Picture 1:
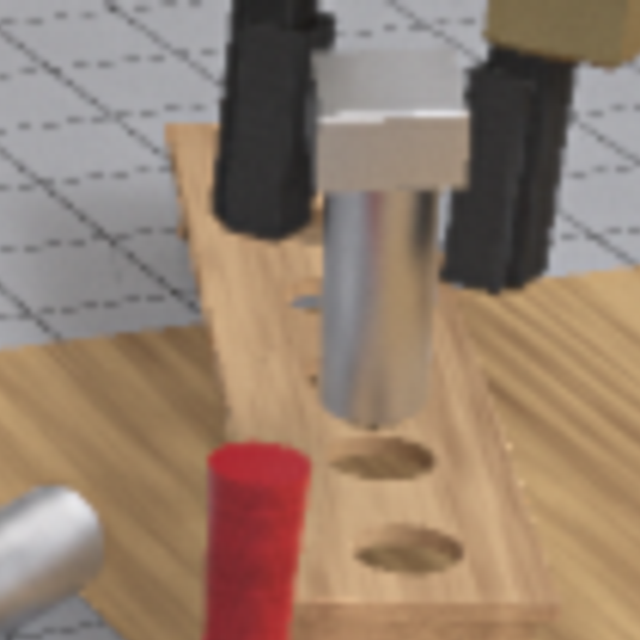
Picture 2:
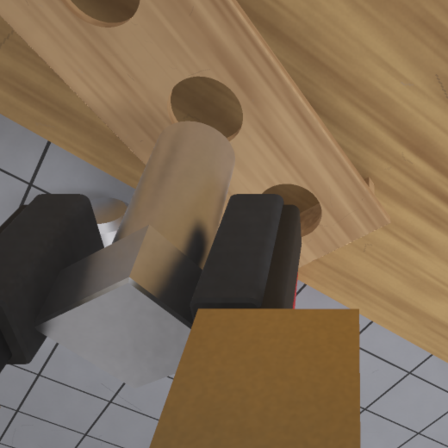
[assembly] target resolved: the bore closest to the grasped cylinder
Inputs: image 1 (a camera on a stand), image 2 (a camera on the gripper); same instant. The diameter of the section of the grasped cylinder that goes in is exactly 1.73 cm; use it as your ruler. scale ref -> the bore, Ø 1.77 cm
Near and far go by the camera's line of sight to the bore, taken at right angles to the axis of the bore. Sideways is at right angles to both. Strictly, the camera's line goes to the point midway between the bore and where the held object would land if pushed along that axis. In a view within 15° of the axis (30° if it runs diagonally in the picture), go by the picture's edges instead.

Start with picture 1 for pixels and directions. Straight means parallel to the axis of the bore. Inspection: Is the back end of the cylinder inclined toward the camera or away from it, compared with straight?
The back end is inclined 6° toward the camera.
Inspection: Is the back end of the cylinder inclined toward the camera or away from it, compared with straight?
The back end is inclined 6° toward the camera.
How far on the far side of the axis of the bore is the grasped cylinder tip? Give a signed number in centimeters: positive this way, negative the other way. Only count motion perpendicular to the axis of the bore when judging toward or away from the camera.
-0.4
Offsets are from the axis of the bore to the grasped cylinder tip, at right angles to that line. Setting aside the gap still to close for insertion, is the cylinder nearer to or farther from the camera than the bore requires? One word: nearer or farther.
nearer
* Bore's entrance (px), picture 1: [380, 457]
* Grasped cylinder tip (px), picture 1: [372, 407]
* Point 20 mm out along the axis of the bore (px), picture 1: [392, 335]
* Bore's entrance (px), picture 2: [205, 112]
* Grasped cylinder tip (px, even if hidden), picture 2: [198, 149]
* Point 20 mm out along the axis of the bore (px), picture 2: [184, 154]
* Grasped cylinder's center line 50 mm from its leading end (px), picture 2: [136, 328]
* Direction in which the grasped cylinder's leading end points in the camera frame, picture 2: [0.01, -0.71, 0.70]
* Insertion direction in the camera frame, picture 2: [0.00, -0.62, 0.79]
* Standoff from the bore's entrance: 1.0 cm
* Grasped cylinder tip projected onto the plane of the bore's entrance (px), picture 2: [207, 129]
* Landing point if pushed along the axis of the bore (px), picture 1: [366, 466]
